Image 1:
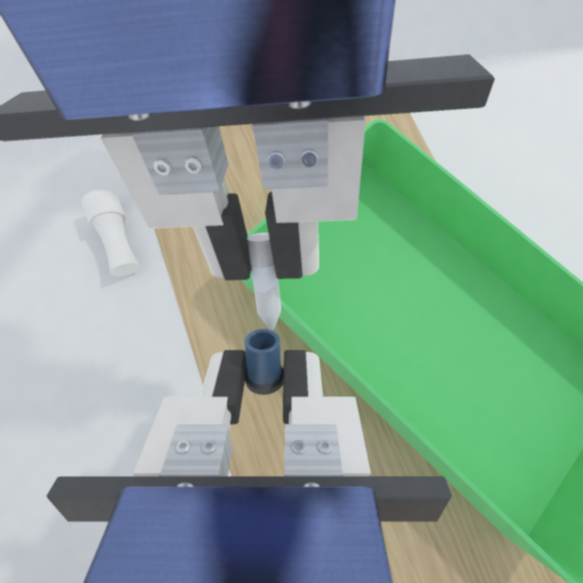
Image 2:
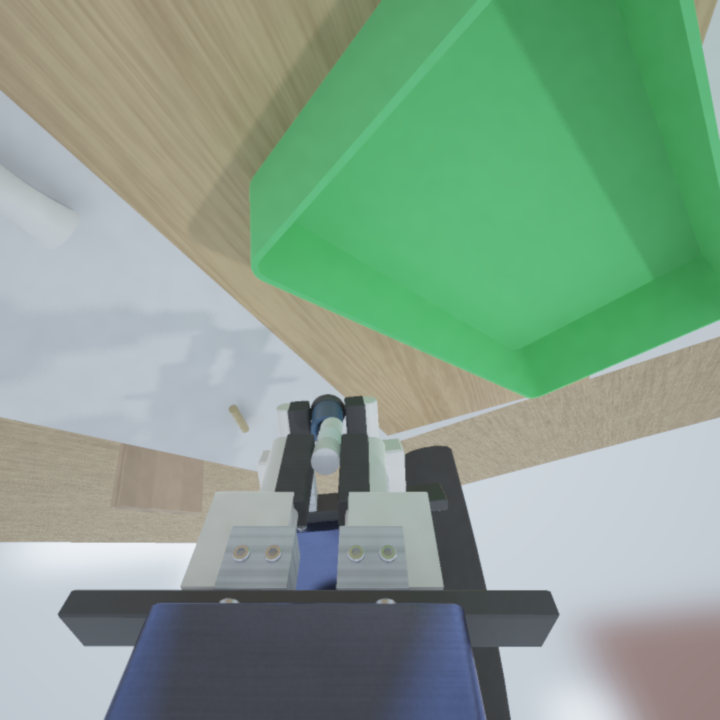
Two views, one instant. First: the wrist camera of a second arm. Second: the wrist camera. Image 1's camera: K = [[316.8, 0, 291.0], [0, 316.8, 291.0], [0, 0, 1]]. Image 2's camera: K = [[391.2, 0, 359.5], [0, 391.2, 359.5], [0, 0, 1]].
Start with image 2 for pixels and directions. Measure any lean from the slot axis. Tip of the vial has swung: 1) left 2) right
2
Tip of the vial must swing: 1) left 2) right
1
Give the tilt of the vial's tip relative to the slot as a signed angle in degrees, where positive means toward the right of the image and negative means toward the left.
+4°
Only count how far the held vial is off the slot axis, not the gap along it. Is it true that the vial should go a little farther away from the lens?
Yes
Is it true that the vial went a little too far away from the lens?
No
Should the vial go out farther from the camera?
Yes
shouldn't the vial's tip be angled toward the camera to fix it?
yes
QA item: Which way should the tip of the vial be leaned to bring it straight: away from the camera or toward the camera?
The tip should be leaned 5° toward the camera.
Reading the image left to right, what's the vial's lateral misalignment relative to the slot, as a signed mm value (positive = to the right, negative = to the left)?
+3 mm
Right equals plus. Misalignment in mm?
3 mm
